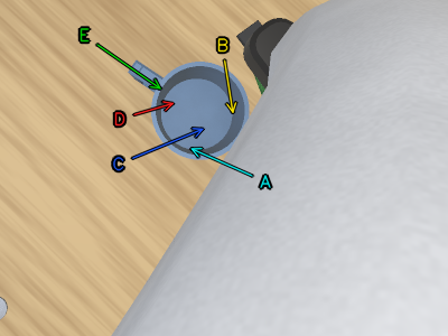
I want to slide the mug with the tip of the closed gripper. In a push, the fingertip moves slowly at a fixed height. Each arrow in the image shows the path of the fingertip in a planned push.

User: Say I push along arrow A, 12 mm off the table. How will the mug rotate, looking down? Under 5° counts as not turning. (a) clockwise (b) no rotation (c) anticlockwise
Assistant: a
